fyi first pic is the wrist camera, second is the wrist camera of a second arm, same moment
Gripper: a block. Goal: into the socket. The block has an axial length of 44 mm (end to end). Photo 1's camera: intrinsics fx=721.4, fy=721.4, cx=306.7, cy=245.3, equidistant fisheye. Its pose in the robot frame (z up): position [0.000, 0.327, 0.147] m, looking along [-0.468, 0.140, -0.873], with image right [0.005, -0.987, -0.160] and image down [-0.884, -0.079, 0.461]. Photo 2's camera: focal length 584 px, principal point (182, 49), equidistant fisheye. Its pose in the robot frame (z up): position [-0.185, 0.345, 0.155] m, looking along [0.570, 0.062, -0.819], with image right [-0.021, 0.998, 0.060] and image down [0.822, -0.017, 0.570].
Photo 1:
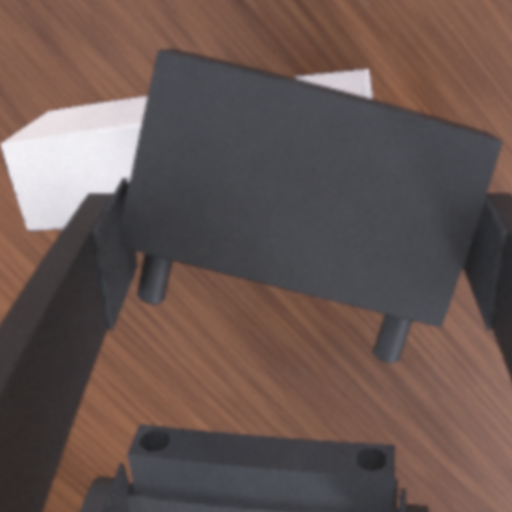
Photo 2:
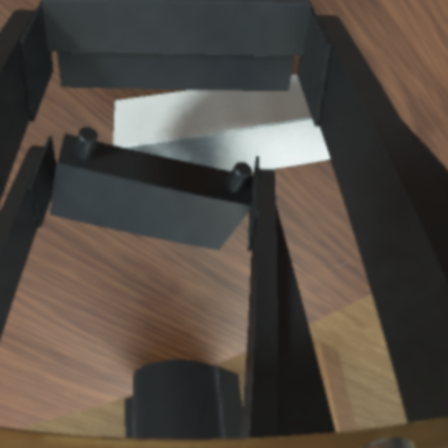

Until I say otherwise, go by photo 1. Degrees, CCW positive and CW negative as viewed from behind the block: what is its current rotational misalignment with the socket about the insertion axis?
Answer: 4°

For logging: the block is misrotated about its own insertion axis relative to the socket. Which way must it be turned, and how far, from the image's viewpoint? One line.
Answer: clockwise 4 degrees

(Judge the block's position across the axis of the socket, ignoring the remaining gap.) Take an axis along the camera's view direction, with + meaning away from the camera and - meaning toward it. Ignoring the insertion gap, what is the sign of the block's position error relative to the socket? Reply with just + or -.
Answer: +

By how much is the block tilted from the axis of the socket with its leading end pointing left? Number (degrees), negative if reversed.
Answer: 15

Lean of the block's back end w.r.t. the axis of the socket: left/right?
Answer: right

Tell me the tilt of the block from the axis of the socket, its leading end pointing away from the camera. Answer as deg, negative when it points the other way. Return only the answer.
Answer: -10

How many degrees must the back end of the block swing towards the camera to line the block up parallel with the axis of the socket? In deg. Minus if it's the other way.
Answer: 10
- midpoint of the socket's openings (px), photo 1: (260, 451)
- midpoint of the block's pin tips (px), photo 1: (268, 329)
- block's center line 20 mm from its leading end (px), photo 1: (296, 225)
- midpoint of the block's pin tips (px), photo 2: (167, 151)
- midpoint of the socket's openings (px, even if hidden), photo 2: (175, 77)
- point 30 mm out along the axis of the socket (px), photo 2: (173, 165)
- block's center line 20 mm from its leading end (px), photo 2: (151, 186)
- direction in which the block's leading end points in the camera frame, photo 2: [0.25, -0.66, -0.71]
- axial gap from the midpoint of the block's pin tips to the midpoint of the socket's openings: 2.77 cm
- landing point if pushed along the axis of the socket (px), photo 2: (167, 70)
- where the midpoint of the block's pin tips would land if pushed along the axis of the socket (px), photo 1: (271, 442)
